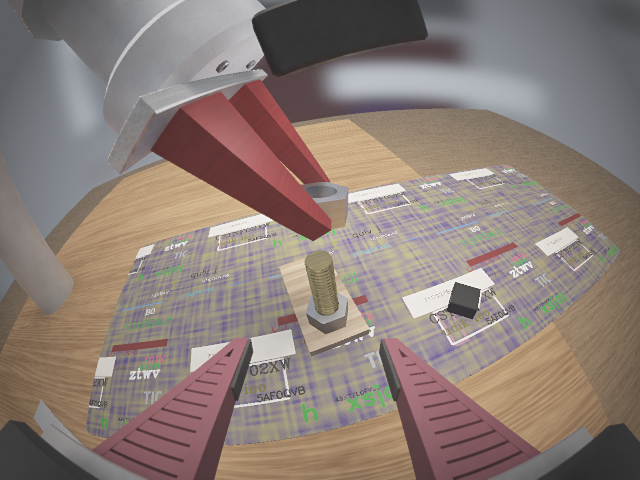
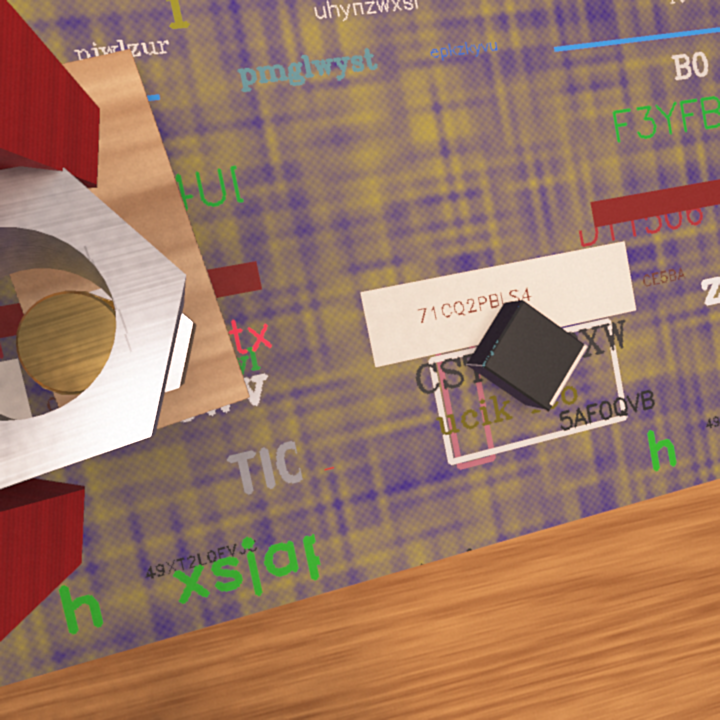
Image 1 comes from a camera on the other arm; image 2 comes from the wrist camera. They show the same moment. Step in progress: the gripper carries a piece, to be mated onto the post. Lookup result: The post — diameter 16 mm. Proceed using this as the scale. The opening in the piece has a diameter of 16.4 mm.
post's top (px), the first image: (318, 259)
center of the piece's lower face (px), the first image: (319, 218)
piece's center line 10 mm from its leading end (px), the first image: (319, 198)
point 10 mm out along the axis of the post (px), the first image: (315, 245)
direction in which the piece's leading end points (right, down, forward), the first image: [0.03, 0.86, 0.52]
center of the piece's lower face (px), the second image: (45, 344)
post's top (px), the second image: (71, 342)
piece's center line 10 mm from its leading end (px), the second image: (21, 329)
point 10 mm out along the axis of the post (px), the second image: (50, 342)
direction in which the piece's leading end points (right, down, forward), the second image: [-0.29, 0.11, 0.95]
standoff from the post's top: 27 mm
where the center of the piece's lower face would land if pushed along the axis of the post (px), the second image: (102, 344)
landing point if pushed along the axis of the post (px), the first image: (326, 258)

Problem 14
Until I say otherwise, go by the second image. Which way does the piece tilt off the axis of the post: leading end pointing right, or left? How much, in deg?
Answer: left, 6°

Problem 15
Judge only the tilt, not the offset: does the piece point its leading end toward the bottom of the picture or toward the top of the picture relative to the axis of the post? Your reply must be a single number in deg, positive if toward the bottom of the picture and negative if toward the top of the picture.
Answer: 8

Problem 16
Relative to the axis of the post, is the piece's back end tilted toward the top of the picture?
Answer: yes

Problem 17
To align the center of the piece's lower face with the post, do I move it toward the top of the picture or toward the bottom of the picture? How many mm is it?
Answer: 0 mm

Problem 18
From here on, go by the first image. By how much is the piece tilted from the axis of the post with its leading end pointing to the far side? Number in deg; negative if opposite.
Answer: -7

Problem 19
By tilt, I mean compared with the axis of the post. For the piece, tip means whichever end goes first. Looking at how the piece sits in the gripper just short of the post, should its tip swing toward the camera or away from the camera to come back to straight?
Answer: Its tip should swing 7° away from the camera.

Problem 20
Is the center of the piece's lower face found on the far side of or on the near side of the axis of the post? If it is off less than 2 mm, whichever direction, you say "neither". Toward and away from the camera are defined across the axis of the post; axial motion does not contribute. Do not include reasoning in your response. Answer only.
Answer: neither
